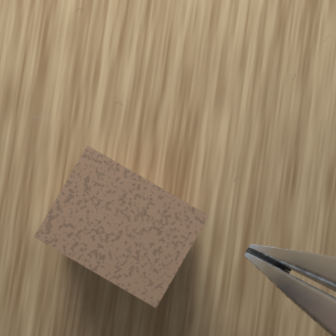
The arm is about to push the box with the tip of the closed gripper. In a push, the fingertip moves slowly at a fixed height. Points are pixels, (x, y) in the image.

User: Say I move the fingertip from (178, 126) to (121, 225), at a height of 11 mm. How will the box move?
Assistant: It slides along with almost no turn.
